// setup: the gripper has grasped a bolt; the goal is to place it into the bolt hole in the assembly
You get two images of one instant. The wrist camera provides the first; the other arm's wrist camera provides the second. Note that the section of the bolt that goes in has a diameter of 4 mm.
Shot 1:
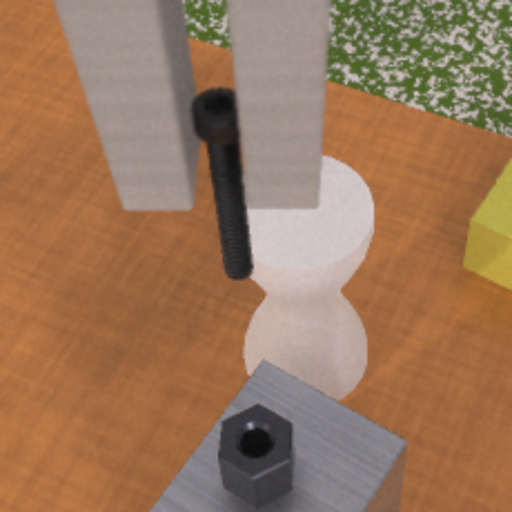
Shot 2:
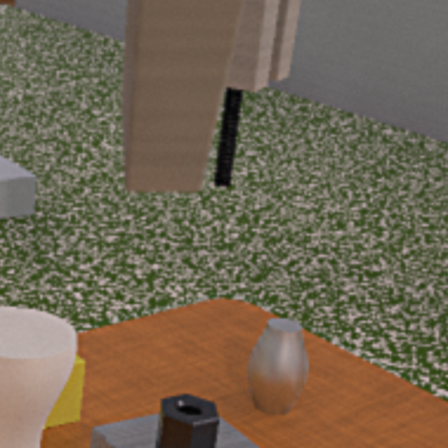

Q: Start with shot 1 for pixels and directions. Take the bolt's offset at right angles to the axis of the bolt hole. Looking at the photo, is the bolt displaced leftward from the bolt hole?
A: No

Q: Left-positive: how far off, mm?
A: -1 mm

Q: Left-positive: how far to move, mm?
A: 1 mm
